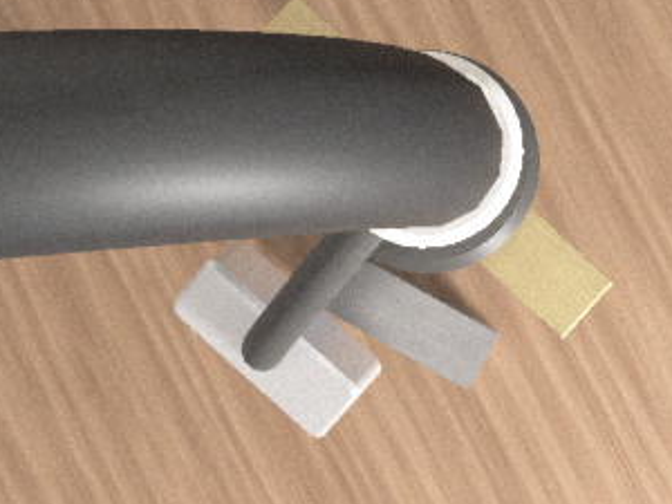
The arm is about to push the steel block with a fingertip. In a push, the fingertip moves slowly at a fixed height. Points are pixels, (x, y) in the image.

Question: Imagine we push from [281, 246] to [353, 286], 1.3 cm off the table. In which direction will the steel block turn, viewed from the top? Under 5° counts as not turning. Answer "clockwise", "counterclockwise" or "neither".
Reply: neither
